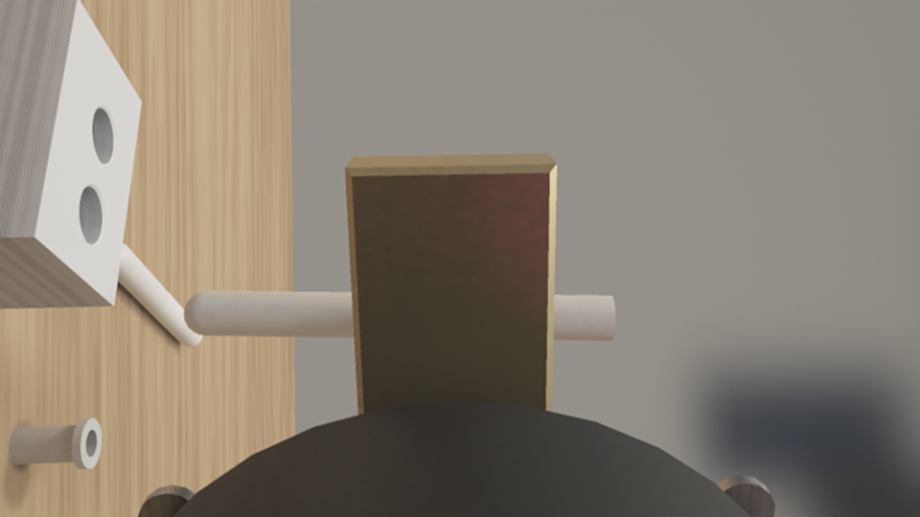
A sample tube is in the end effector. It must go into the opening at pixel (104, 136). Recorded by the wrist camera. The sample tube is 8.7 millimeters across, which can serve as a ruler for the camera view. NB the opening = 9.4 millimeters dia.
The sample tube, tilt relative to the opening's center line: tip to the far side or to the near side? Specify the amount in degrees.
far side, 2 degrees
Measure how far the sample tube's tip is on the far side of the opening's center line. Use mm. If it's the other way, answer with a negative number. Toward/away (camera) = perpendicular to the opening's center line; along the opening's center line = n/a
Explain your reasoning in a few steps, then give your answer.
Tip at (185, 313), opening at (104, 136)
Gap along the axis ≈ 6.4 mm
Pushed straight in, it lands at (151, 313)
Its miss has a component of 39.0 px to the far side
Scale that way ≈ 2.08 px/mm
Offset = 39.0 / 2.08 = 18.8 mm
=> 18.8
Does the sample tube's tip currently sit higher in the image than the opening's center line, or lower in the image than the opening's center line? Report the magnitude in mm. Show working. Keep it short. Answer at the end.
Tip at (185, 313), opening at (104, 136)
Gap along the axis ≈ 6.4 mm
Pushed straight in, it lands at (151, 313)
Its miss has a component of 178.0 px toward the bottom of the picture
Scale that way ≈ 5.57 px/mm
Offset = 178.0 / 5.57 = 32.0 mm
=> lower, 32.0 mm
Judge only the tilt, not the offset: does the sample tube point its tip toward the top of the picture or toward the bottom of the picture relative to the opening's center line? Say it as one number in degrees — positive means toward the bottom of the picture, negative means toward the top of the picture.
-2
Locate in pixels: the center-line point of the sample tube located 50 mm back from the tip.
(444, 316)
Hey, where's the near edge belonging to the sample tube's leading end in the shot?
(181, 314)
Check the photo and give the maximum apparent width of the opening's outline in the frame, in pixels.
57 px
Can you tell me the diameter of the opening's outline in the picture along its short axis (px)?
22 px
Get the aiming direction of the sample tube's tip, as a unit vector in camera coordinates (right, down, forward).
[-1.00, -0.01, 0.00]
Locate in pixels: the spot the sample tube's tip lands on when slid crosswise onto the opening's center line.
(143, 135)
